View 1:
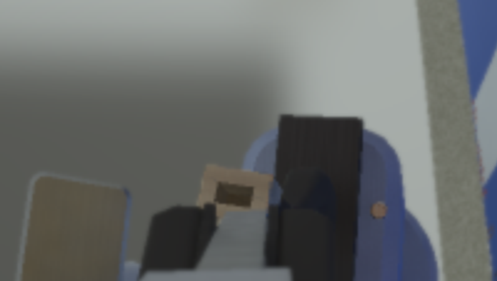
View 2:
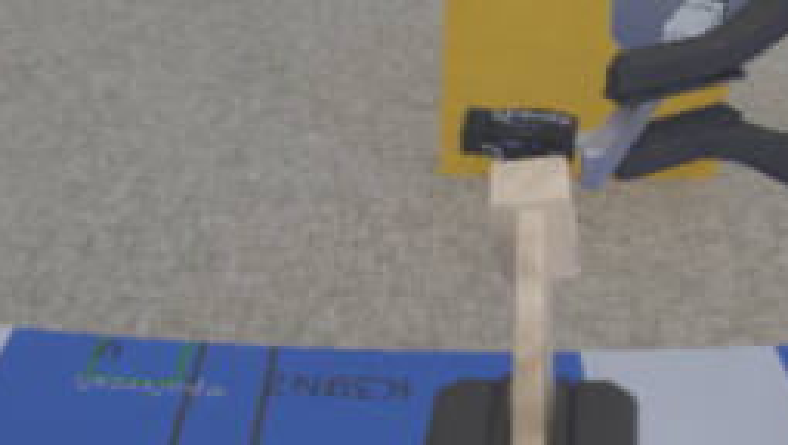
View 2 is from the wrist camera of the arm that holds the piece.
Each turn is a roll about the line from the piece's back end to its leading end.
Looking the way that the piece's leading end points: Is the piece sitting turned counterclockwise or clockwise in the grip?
Counterclockwise
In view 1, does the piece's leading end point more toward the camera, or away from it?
Toward
